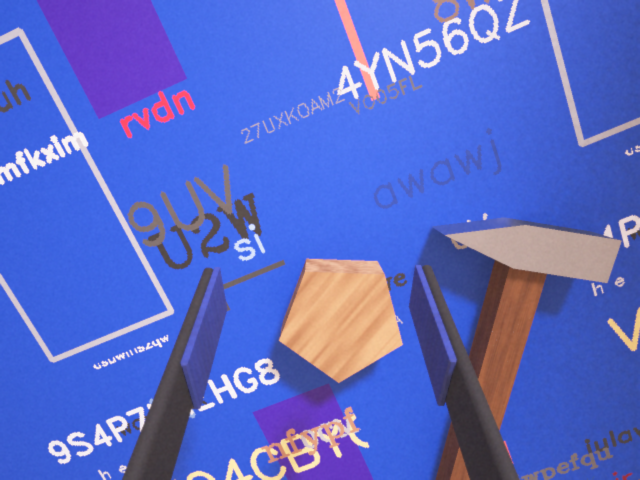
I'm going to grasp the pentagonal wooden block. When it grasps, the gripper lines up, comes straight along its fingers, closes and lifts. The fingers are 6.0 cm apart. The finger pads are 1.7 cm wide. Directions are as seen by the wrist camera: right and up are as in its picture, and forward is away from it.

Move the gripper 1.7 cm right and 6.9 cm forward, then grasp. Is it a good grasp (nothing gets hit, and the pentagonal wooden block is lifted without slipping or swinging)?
Yes.

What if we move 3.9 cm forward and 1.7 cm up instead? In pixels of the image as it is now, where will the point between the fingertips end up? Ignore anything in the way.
(318, 235)

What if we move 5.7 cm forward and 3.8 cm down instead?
(318, 354)

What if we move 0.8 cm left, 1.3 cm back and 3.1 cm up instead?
(291, 184)

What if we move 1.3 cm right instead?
(360, 287)

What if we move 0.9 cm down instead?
(318, 315)

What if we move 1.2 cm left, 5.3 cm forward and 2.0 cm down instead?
(291, 318)

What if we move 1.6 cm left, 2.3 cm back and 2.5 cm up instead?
(255, 202)

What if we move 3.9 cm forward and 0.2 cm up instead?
(318, 270)
